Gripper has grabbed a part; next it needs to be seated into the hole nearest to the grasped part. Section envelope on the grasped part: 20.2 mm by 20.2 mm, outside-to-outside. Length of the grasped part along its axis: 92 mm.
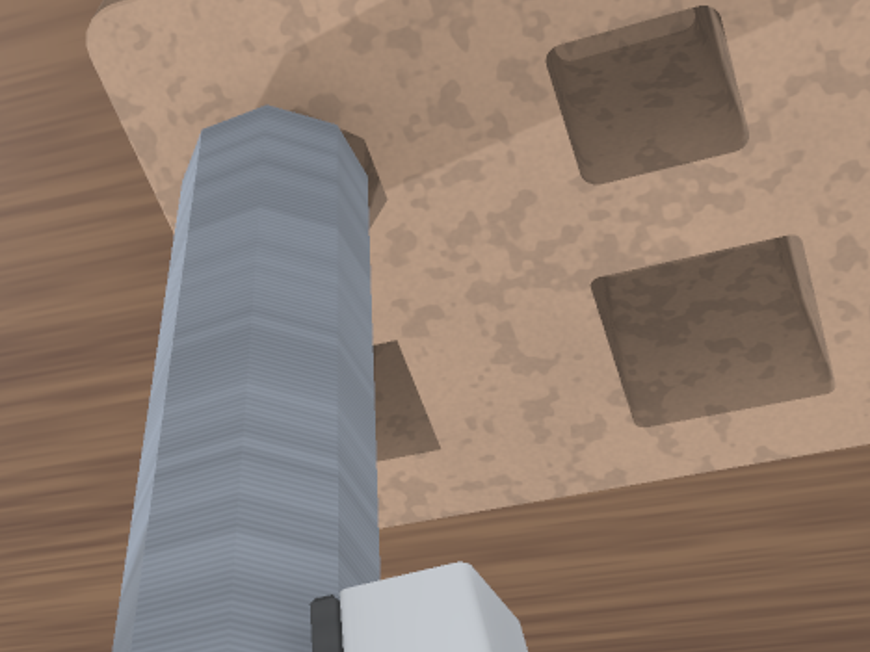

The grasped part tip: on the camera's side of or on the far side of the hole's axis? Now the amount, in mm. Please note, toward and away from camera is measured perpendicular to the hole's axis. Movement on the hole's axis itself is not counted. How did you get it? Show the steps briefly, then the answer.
Tip at (274, 176), hole at (293, 191)
Gap along the axis ≈ 4.2 mm
Pushed straight in, it lands at (278, 158)
Its miss has a component of 29.0 px towards the camera
Scale that way ≈ 7.01 px/mm
Offset = 29.0 / 7.01 = 4.1 mm
So: 4.1 mm to the camera's side

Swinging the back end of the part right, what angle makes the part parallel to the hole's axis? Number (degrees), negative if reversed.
-5

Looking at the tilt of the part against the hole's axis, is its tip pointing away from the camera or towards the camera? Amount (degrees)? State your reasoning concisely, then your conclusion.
If it were straight, the part would be seen about 32° from end-on
It's seen about 40° from end-on
Its back end leans 40 - 32 = 8° away from the camera, so its tip points towards the camera
So: 8 degrees towards

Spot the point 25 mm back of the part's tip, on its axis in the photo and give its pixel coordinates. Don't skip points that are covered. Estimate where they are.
(264, 334)

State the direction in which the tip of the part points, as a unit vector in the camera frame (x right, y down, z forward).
[0.07, -0.60, 0.80]

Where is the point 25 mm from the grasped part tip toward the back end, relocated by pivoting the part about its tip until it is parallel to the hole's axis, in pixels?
(247, 304)
